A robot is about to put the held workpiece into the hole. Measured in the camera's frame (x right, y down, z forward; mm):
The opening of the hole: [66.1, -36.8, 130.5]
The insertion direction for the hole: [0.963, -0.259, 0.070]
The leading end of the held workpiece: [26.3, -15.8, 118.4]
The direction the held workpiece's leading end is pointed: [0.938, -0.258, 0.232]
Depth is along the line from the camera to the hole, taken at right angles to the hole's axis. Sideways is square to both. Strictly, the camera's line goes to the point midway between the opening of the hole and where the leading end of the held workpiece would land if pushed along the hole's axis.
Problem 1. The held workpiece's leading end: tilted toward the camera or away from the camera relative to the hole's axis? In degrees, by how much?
away, 9°
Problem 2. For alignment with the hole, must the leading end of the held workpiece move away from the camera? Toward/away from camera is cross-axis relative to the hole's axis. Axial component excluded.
yes
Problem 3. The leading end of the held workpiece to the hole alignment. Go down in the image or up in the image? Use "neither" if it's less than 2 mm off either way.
up
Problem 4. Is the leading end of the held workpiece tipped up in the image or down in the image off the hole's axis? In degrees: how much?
down, 1°
